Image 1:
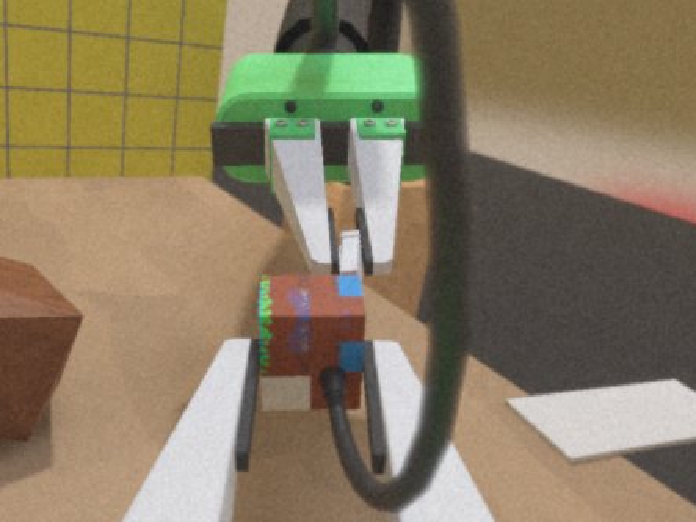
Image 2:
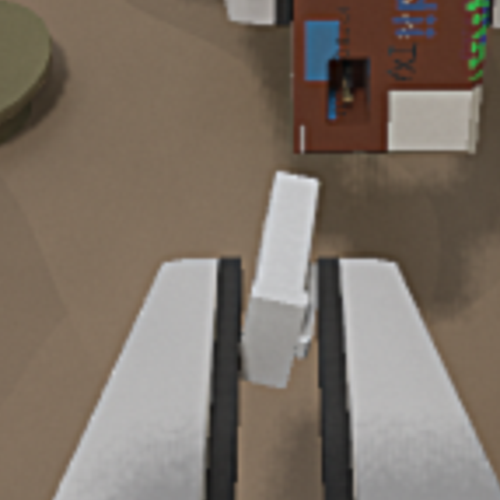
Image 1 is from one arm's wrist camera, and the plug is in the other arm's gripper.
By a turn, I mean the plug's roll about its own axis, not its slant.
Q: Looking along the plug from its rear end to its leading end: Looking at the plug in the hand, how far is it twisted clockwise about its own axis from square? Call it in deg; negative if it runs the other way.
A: 10.3
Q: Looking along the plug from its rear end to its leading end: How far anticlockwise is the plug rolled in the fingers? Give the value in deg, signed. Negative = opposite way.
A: -10.3
